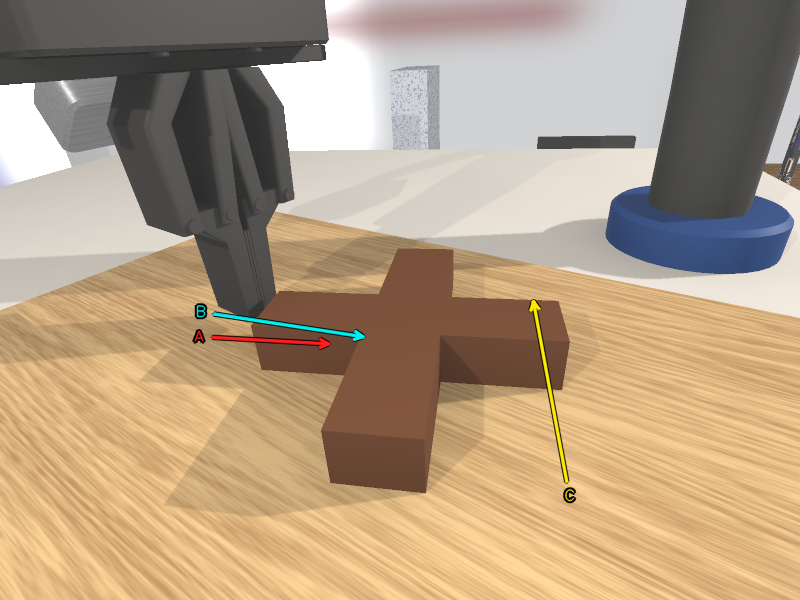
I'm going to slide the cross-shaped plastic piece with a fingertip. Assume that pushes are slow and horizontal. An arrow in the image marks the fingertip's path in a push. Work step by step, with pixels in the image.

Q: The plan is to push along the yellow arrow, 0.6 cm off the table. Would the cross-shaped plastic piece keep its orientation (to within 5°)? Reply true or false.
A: Center of mass: (407, 335)
Path: (566, 481) to (533, 301)
Looking along the push, its line passes 5.0 cm right of the center of mass.
Pushing on the right turns it counterclockwise.
Answer: false
